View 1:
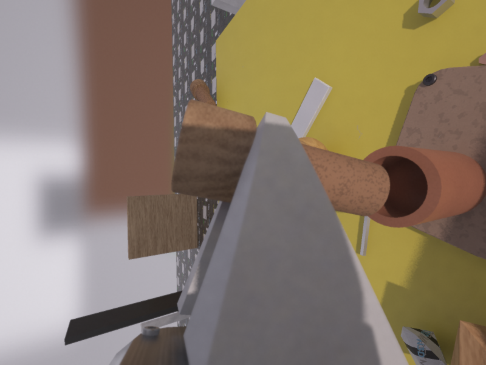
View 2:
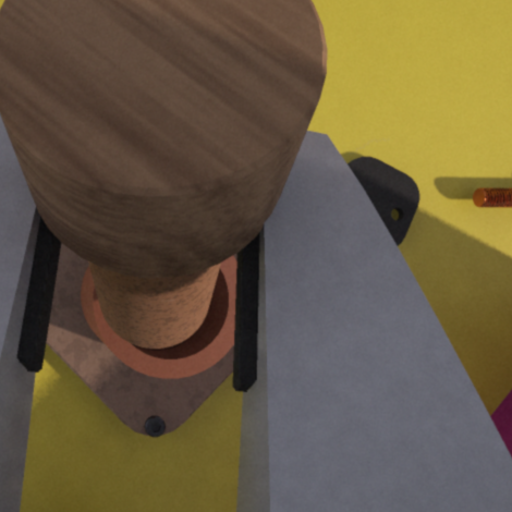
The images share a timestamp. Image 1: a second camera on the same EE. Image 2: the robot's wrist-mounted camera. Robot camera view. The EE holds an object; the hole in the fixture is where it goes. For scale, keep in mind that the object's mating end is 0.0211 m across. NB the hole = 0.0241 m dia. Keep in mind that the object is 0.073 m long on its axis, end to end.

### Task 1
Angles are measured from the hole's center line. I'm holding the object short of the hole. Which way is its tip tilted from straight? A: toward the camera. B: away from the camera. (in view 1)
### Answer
A
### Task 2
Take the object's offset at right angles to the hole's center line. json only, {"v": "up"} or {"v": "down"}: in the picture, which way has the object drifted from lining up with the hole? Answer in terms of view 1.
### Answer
{"v": "down"}
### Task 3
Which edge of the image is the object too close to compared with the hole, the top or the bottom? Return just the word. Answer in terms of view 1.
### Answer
bottom
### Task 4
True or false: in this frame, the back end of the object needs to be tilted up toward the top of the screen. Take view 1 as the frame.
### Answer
False
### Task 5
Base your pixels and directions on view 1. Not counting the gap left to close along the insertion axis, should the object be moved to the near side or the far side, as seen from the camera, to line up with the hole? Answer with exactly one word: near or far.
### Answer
near
